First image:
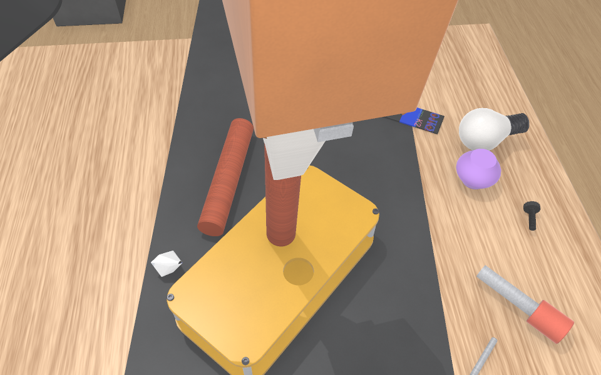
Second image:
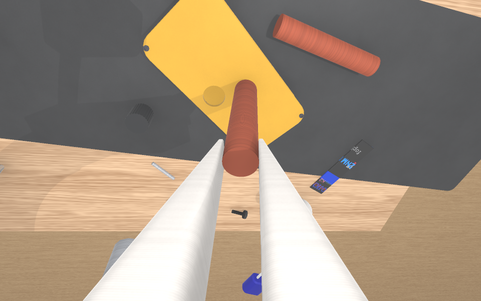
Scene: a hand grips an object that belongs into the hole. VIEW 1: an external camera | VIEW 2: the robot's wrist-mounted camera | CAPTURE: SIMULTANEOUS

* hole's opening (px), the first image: [298, 271]
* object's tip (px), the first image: [281, 232]
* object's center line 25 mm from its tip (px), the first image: [281, 216]
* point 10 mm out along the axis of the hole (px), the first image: [298, 263]
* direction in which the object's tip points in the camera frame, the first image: [-0.05, 0.49, 0.87]
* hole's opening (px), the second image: [214, 96]
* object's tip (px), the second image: [245, 90]
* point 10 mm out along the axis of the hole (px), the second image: [214, 100]
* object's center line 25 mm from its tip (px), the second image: [244, 102]
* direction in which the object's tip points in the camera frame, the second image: [0.04, -0.57, 0.82]
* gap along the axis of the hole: 4.0 mm
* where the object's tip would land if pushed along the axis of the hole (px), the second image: [245, 88]
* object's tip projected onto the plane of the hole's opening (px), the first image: [281, 236]
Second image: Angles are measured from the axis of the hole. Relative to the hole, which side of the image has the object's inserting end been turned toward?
Right
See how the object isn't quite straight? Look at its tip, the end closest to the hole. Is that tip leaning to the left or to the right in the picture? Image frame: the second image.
Right
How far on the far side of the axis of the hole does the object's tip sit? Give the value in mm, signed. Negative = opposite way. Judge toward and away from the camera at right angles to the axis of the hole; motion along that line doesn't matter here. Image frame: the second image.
-3.5
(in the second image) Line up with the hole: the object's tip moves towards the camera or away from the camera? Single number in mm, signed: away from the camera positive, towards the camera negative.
3.5
